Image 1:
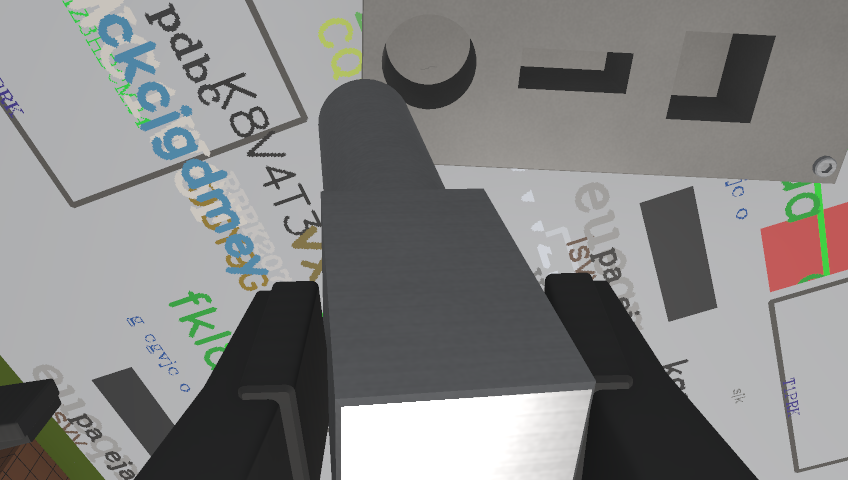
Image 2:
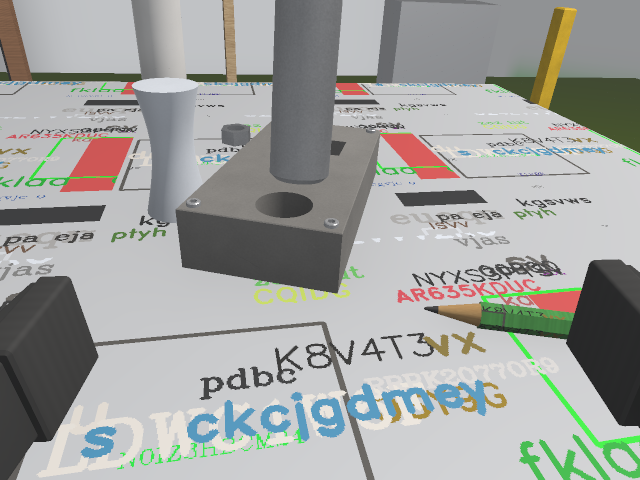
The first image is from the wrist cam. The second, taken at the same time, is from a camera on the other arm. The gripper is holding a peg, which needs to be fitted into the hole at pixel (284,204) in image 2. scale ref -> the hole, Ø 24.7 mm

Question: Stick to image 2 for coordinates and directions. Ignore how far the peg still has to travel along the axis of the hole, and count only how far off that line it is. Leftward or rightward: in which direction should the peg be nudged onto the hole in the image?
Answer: Leftward

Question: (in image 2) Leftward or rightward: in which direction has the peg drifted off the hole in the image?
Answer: Rightward

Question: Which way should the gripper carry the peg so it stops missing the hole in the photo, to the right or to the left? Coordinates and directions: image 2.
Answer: It should carry it to the left.

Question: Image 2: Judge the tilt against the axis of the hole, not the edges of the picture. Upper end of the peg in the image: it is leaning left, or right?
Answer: right

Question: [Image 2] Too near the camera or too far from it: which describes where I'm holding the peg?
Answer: Too near the camera.

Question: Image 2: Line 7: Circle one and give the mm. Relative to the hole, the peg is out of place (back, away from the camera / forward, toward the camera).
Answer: Forward, toward the camera, 17 mm

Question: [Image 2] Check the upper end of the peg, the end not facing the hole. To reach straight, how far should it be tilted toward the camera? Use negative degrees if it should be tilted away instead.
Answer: 8.7°

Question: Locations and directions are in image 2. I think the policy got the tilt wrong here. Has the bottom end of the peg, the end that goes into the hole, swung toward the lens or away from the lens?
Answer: toward
